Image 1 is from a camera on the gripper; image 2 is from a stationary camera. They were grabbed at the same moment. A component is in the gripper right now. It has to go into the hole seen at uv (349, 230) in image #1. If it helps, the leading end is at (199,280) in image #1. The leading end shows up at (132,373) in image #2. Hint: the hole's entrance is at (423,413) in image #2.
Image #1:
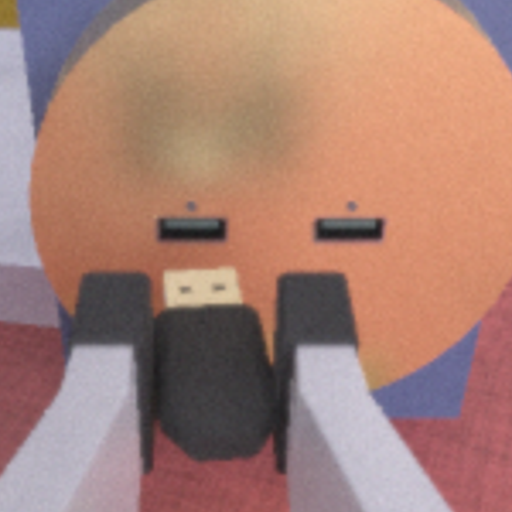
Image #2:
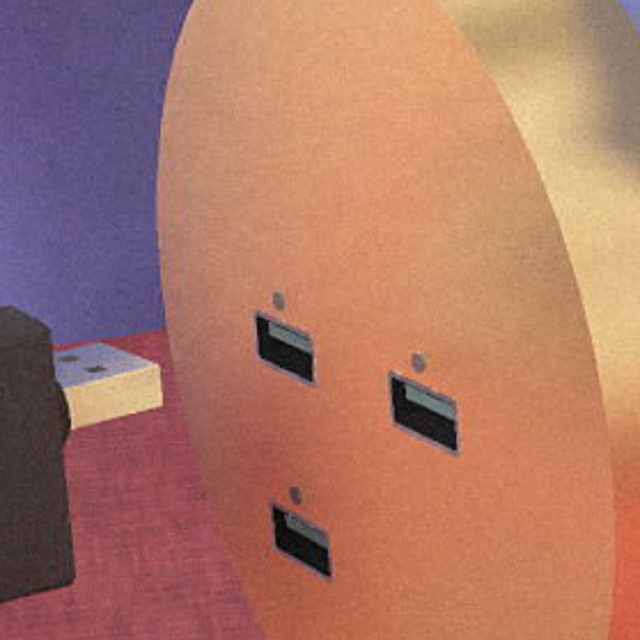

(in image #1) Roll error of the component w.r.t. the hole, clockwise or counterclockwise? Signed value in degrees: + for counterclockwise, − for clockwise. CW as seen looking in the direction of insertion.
0

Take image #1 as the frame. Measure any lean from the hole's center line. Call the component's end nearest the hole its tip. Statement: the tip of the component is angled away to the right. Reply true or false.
false

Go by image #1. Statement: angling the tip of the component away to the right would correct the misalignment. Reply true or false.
true

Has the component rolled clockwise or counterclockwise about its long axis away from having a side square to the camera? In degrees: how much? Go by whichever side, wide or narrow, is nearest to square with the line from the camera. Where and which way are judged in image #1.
clockwise, 6°

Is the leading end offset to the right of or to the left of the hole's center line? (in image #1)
left

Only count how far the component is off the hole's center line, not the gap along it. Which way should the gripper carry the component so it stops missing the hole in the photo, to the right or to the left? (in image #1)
It should carry it to the right.

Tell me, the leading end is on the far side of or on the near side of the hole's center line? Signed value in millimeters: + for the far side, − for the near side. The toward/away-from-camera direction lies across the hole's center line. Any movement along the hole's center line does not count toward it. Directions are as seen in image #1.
-5.0

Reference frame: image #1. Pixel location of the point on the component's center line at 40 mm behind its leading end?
(224,447)

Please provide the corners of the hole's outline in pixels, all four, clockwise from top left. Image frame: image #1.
(316,218), (384,218), (381,241), (314,241)

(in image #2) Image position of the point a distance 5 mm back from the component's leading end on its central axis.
(90,383)

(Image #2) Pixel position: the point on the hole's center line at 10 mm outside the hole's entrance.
(333,434)

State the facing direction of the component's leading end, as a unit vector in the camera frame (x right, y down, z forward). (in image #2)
[0.87, -0.19, 0.46]

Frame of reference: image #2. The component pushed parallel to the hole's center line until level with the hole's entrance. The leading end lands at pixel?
(290,337)

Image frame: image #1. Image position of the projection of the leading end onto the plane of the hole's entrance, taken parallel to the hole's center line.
(200,222)

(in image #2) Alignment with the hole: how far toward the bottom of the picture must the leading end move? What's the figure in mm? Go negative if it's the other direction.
10.5

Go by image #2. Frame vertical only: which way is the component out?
Toward the top
